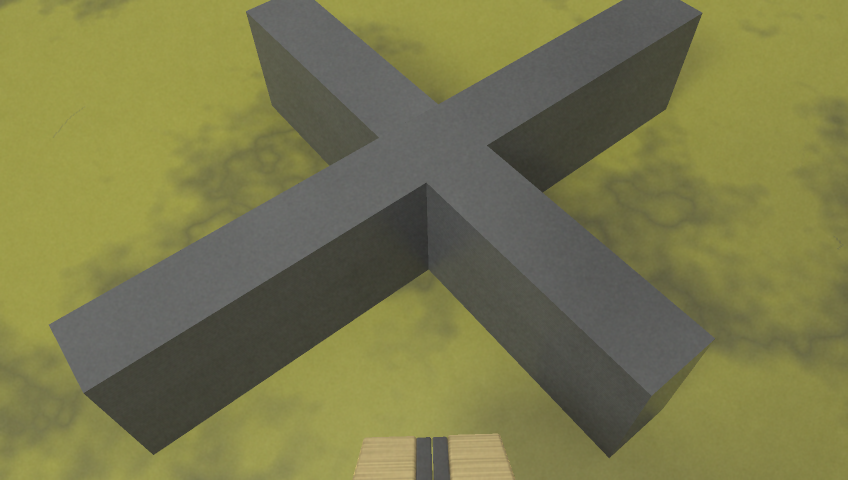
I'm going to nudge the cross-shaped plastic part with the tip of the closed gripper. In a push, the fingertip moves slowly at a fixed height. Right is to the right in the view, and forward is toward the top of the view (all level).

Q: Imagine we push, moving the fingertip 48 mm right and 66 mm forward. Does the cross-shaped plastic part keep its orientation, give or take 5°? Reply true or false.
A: false

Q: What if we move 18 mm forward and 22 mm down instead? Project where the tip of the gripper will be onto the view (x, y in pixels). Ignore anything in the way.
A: [432, 405]

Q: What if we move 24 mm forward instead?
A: [431, 332]

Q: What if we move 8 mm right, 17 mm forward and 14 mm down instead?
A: [470, 398]

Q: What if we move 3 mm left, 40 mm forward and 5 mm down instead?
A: [415, 276]
